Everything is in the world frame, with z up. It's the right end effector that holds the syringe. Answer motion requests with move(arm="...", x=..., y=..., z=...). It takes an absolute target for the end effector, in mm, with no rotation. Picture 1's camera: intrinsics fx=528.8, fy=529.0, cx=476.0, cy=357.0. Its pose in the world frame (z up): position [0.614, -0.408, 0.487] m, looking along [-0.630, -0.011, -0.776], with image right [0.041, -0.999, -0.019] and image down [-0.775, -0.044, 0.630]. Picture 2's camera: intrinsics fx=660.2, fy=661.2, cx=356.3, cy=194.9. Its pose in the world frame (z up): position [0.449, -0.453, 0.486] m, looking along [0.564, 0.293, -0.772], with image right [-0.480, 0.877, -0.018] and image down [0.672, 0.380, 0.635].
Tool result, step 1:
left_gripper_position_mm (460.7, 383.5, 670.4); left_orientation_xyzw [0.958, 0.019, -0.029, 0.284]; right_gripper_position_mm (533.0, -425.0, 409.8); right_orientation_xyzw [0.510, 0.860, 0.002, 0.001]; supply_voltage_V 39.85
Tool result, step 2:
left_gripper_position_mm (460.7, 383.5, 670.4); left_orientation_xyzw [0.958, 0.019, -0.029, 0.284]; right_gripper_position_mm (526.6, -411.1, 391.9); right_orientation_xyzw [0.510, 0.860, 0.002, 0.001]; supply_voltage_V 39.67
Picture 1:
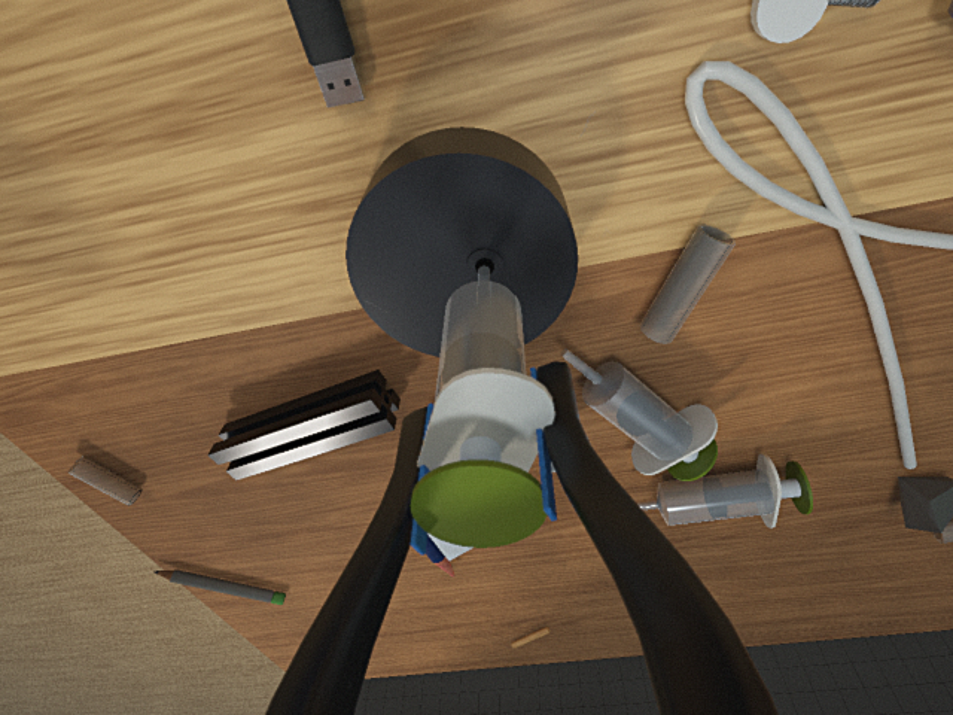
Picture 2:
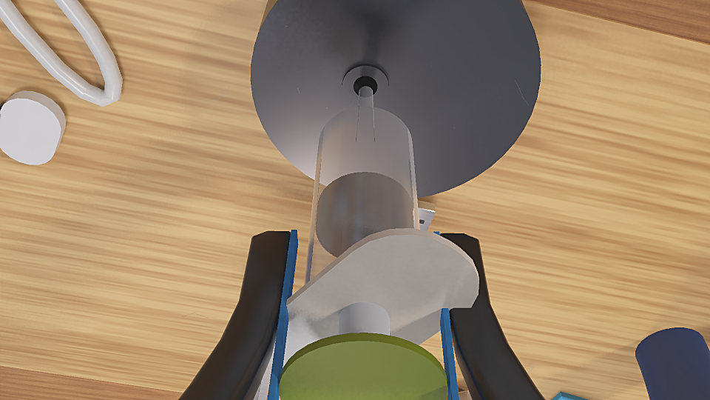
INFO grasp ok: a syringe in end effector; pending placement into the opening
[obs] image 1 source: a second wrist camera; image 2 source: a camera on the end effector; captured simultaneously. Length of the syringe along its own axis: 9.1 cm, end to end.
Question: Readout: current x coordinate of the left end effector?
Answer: 460.7
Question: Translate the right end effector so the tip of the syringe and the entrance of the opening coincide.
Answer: move(arm="right", x=526.6, y=-411.2, z=389.1)
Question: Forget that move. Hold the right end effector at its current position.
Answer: move(arm="right", x=526.6, y=-411.1, z=391.9)
